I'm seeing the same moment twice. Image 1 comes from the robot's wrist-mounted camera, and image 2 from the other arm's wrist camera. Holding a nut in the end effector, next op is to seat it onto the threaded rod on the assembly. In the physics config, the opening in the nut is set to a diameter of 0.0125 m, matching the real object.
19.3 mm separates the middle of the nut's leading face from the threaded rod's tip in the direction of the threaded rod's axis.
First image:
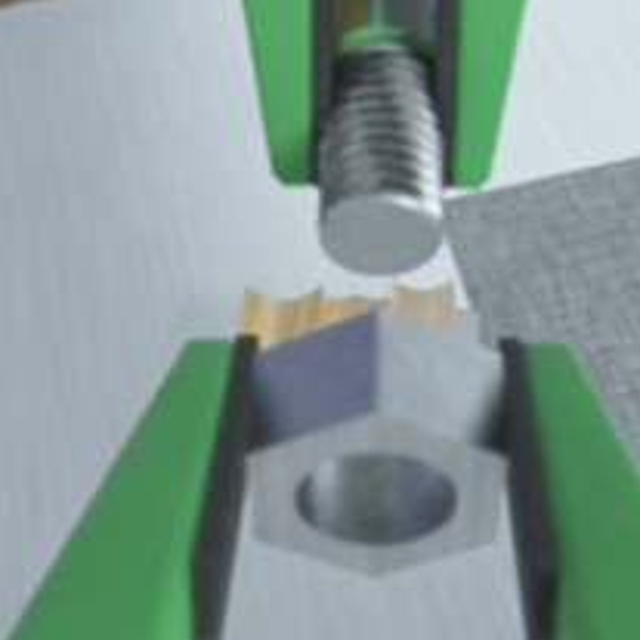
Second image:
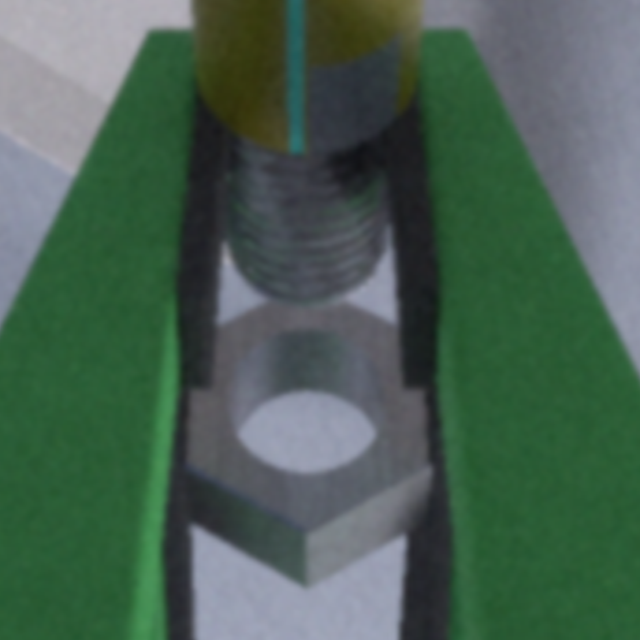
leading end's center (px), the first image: (377, 394)
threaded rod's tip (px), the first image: (380, 239)
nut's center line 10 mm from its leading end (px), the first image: (376, 498)
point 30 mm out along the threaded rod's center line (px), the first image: (375, 531)
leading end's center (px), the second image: (307, 398)
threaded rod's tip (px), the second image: (307, 238)
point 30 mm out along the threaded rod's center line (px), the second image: (307, 420)
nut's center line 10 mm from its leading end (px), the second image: (307, 458)
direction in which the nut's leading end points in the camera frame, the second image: [0.00, -0.69, -0.73]
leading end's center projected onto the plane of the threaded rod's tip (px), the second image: (307, 277)
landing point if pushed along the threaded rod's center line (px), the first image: (380, 217)

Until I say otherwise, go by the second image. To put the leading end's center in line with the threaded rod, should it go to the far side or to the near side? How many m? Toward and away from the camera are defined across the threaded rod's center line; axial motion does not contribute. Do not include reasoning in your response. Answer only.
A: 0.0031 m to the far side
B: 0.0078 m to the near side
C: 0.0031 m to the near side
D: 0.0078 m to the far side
A

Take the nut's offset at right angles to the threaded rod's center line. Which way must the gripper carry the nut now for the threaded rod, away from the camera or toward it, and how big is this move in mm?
Away from the camera, 3.1 mm.

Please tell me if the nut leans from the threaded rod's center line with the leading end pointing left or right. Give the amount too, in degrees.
0 degrees

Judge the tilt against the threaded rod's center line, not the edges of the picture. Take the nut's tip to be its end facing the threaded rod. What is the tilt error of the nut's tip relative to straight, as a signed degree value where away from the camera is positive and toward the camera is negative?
+3°

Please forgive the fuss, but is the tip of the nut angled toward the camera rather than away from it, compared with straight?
No

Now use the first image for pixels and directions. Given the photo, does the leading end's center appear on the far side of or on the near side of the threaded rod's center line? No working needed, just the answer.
near side

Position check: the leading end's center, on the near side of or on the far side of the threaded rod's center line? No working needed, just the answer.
near side

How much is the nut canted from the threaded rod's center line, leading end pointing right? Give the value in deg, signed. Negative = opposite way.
0

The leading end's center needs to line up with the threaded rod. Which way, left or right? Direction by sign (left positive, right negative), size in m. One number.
0.0000
